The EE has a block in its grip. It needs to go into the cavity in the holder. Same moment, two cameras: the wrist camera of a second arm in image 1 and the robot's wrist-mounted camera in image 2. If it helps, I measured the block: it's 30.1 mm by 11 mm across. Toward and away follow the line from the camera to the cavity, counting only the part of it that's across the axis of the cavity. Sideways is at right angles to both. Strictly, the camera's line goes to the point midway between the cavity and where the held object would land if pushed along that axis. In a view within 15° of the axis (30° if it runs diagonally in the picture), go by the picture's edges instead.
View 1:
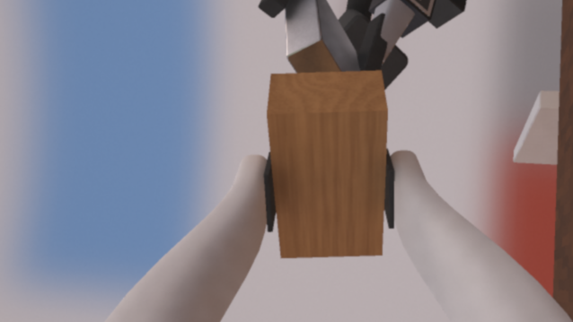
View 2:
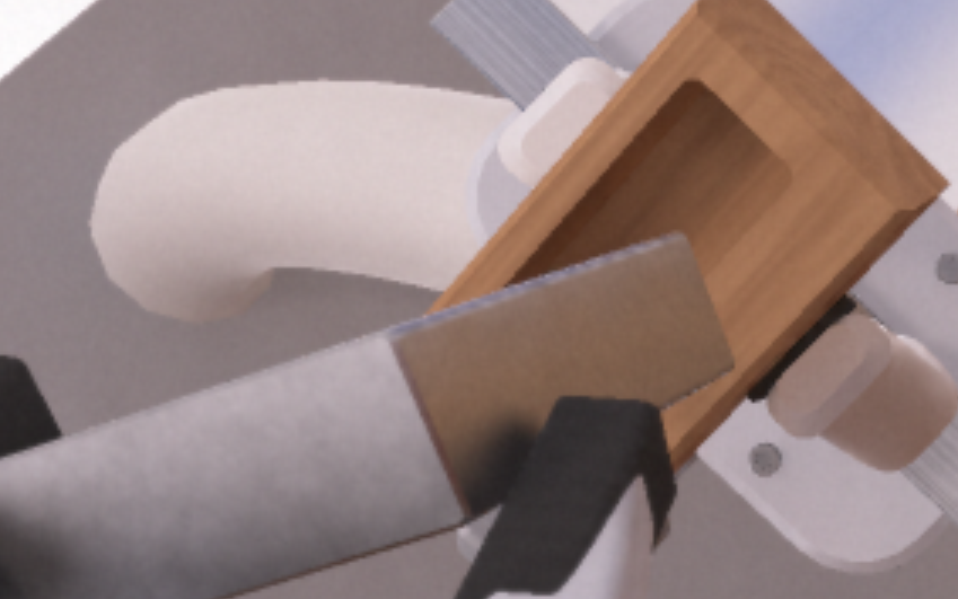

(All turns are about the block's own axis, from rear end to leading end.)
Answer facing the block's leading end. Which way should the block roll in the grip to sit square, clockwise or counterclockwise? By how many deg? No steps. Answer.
21° counterclockwise

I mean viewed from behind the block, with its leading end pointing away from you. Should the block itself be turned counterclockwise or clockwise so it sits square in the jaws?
clockwise
